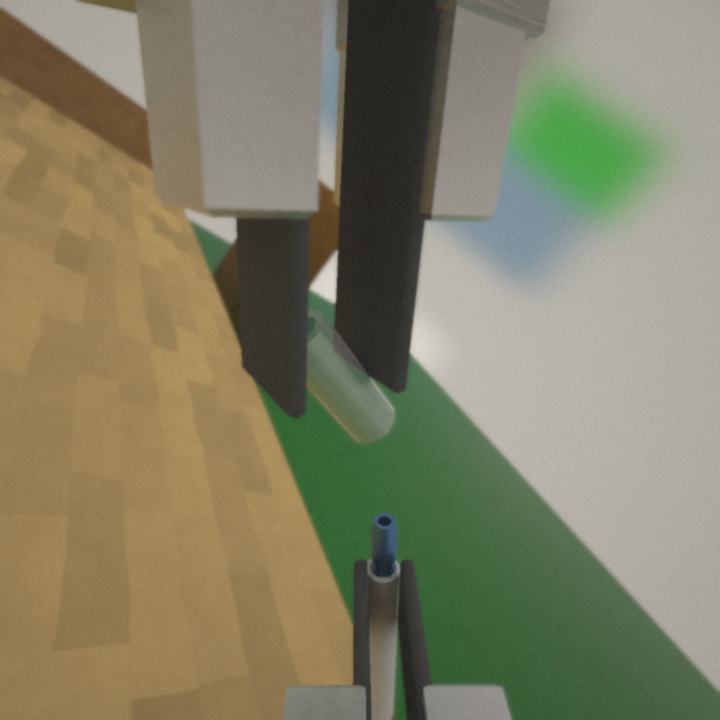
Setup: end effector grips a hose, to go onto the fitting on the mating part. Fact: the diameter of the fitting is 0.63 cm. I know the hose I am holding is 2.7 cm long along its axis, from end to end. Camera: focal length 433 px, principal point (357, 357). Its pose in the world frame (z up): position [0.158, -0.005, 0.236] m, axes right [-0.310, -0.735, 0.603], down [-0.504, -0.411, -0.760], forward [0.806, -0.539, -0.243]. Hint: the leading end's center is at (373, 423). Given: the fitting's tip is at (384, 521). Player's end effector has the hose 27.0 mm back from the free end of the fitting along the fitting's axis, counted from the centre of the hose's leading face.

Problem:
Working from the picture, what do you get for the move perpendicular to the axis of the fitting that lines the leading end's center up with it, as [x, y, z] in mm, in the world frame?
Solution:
[1.3, -3.1, 1.9]
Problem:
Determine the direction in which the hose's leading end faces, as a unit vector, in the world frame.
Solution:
[-0.01, -0.94, -0.35]
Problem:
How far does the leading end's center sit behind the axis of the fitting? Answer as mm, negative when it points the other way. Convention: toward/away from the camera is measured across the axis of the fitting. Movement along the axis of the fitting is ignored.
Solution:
-3
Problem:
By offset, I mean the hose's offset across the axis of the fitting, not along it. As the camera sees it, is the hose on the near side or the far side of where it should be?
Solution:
the near side
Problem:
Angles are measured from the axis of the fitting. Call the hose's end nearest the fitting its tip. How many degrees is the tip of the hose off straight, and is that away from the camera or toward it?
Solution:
22°, away from the camera
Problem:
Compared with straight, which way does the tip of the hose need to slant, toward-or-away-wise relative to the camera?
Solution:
Toward the camera
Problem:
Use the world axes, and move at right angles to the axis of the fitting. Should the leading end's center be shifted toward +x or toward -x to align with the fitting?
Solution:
+x
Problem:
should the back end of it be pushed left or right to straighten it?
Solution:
right
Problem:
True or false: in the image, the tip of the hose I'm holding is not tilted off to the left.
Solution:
True
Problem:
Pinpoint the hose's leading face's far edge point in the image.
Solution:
(370, 405)
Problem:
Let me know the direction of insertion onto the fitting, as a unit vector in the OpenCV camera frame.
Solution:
[0.00, 0.93, 0.36]
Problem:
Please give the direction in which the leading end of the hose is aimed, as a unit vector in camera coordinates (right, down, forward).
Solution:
[0.48, 0.65, 0.58]
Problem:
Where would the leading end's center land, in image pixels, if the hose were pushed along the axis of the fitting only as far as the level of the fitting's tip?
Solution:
(371, 528)
